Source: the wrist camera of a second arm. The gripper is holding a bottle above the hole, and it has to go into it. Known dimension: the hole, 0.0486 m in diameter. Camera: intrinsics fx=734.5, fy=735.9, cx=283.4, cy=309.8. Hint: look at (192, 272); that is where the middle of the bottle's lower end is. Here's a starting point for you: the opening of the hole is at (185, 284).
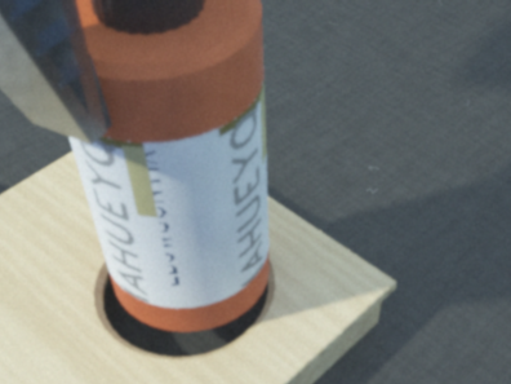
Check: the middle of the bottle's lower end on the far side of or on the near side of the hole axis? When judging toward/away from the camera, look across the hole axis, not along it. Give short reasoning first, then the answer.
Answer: Leading end at (192, 272), hole at (185, 284)
Gap along the axis ≈ 1.7 mm
Pushed straight in, it lands at (192, 276)
Its miss has a component of 6.7 px to the far side
Scale that way ≈ 2.63 px/mm
Offset = 6.7 / 2.63 = 2.5 mm
Answer: far side
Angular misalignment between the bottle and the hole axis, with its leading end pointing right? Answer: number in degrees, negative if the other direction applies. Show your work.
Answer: Leading end at (192, 272)
50 mm back along its center line: (170, 136)
If it were straight, that would be at (170, 136)
The difference has a component of 0.0 px right
At about 4.24 px/mm, that's 0.0 / 4.24 = 0.0 mm
Its top leans asin(0.0 / 50) = 0° that way
Answer: 0
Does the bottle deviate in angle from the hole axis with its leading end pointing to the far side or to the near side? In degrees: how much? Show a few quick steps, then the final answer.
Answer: If it were straight, the bottle would be seen about 41° from end-on
It's seen about 41° from end-on
Its top leans 41 - 41 = 0°
Answer: 0°
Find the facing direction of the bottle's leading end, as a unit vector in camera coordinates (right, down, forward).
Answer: [0.00, 0.60, 0.80]
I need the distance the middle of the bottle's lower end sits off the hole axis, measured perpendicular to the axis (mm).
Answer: 3.7 mm
